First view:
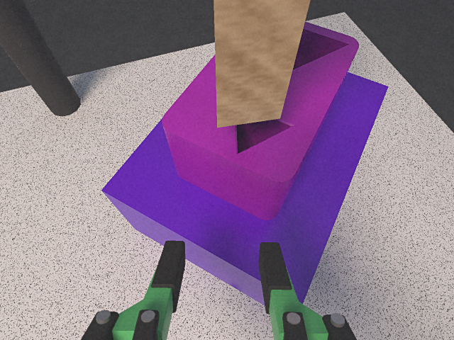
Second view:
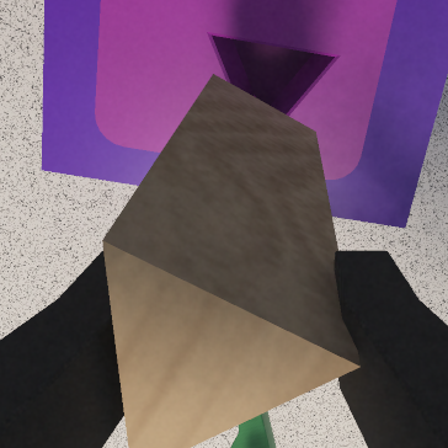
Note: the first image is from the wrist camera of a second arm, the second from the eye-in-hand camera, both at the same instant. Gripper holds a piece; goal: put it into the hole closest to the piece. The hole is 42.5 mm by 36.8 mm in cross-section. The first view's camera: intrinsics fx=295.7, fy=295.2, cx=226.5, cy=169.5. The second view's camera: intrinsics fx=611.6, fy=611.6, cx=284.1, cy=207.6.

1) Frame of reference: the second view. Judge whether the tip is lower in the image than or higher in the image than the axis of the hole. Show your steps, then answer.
Tip at (249, 131), hole at (267, 82)
Gap along the axis ≈ 25.9 mm
Pushed straight in, it lands at (253, 111)
Its miss has a component of 29.4 px toward the bottom of the picture
Scale that way ≈ 2.84 px/mm
Offset = 29.4 / 2.84 = 10.4 mm
Answer: Lower
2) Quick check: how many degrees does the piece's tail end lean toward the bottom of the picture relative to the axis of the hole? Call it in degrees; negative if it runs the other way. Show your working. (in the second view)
Tip at (249, 131)
50 mm back along its center line: (238, 184)
If it were straight, that would be at (237, 189)
The difference has a component of 4.5 px toward the top of the picture
At about 3.93 px/mm, that's 4.5 / 3.93 = 1.1 mm
Its tail end leans asin(1.1 / 50) = 1° that way, so its tip points toward the bottom of the picture
Answer: -1
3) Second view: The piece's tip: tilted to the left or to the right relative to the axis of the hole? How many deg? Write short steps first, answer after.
Tip at (249, 131)
50 mm back along its center line: (238, 184)
If it were straight, that would be at (237, 189)
The difference has a component of 0.7 px to the right
At about 4.21 px/mm, that's 0.7 / 4.21 = 0.2 mm
Its tail end leans asin(0.2 / 50) = 0° that way
Answer: 0 degrees
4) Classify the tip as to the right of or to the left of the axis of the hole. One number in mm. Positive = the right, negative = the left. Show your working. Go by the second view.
Tip at (249, 131), hole at (267, 82)
Gap along the axis ≈ 25.9 mm
Pushed straight in, it lands at (253, 111)
Its miss has a component of 14.9 px to the left
Scale that way ≈ 2.86 px/mm
Offset = 14.9 / 2.86 = 5.2 mm
Answer: -5.2
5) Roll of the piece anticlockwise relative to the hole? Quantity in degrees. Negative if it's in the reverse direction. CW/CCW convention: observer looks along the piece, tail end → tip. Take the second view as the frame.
-20
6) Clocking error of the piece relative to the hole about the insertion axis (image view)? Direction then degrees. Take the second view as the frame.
CW 20 deg
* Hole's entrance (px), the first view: (255, 125)
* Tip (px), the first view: (244, 109)
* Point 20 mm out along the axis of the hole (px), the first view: (257, 105)
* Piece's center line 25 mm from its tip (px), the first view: (248, 75)
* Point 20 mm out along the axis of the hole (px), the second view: (266, 95)
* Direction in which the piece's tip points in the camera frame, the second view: [0.00, -0.37, 0.93]
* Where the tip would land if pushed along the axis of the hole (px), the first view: (242, 135)
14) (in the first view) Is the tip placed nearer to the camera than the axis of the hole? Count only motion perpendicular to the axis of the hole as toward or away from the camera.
Yes
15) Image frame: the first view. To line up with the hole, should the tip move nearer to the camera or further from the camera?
Further
